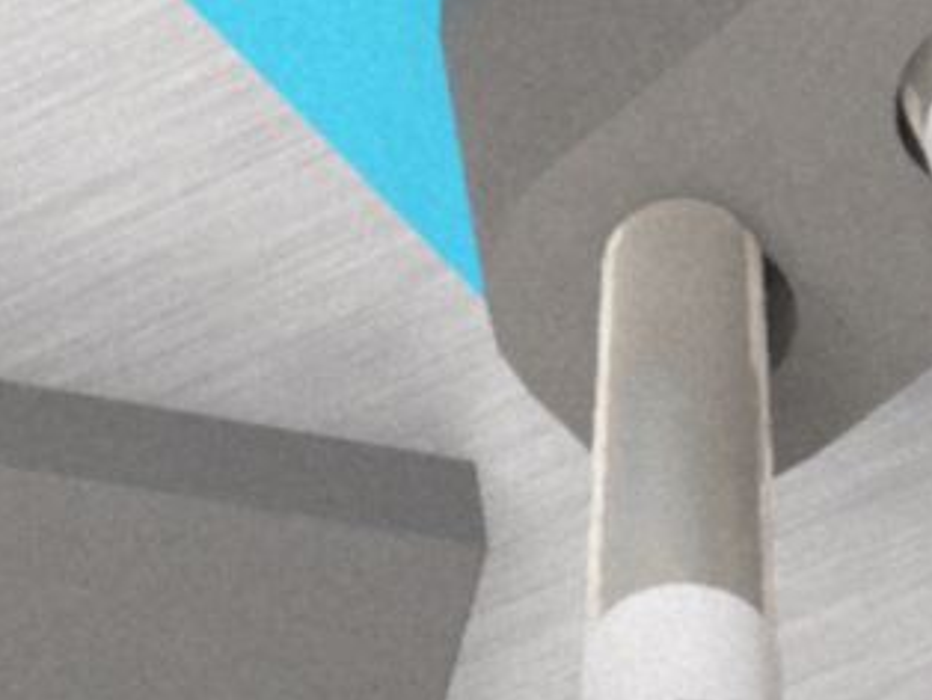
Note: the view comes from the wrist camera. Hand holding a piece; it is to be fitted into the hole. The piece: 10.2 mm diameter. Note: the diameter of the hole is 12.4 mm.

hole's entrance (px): (704, 323)
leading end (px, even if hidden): (682, 264)
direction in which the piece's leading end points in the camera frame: [0.00, -0.61, 0.79]
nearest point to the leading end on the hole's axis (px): (705, 329)
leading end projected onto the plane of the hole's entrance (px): (680, 259)
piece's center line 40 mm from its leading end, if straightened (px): (786, 614)
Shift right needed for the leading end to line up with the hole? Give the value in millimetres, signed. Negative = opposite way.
+0.2
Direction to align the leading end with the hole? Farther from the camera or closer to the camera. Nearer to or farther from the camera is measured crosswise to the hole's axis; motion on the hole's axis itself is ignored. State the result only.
farther
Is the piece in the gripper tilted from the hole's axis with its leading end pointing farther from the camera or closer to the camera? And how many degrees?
farther, 2°
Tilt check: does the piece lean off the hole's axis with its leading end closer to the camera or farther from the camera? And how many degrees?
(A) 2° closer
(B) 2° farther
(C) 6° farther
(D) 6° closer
B
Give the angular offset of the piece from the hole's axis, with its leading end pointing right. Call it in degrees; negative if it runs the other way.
+8
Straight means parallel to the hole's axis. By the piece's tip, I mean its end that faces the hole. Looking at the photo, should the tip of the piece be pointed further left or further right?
It should be pointed further left.
